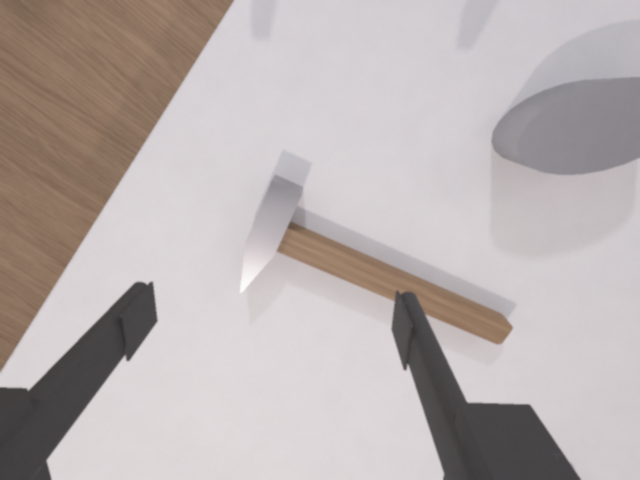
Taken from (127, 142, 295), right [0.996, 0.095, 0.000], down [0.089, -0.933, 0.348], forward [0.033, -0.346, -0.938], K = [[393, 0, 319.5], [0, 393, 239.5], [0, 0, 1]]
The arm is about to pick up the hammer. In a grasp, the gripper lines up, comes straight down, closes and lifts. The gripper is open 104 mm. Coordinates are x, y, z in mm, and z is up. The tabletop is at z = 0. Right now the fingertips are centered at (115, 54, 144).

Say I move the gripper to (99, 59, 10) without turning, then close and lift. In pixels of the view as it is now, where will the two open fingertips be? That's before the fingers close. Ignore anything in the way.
(203, 205) and (342, 211)

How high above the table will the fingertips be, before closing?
10 mm

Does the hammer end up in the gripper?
Yes.

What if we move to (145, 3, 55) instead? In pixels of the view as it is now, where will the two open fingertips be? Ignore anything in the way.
(252, 306) and (401, 311)

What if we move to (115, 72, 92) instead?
(191, 224) and (382, 232)
